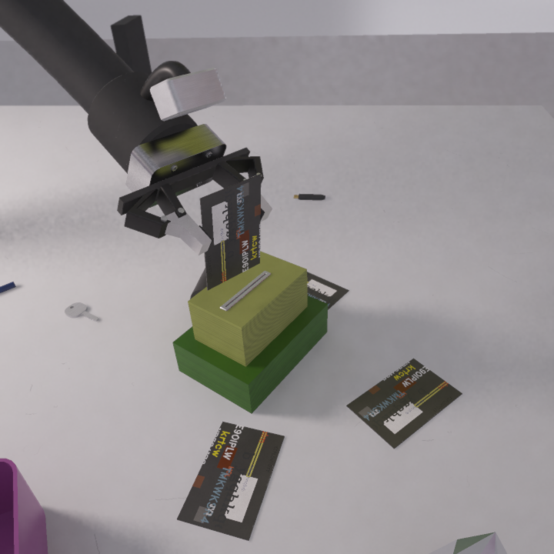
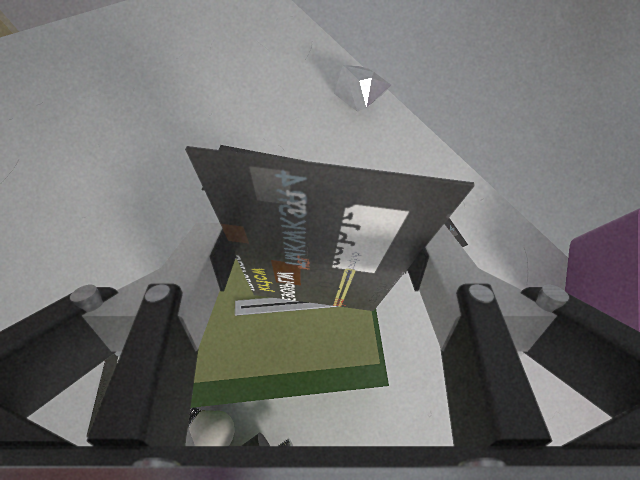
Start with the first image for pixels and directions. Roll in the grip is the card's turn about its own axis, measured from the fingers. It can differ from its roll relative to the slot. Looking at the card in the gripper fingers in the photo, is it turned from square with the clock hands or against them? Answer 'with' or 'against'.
with
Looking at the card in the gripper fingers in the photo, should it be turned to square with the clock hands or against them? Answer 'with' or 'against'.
against
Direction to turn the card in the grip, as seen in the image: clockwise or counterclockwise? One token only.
counterclockwise
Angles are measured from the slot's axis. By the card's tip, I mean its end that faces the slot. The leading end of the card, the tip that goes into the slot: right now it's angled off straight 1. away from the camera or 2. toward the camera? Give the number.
1
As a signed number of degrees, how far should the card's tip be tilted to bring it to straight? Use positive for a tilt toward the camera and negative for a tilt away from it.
+4.7°
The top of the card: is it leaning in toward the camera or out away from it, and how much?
In toward the camera, 4.7 degrees
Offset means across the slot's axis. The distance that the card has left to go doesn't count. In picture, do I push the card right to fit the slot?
Yes
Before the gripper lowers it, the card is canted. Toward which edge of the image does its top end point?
Right
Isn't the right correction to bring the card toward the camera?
No
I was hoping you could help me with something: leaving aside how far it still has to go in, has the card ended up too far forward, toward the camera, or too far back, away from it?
forward
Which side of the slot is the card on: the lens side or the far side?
the lens side
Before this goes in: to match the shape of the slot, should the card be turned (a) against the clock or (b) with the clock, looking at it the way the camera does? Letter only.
a
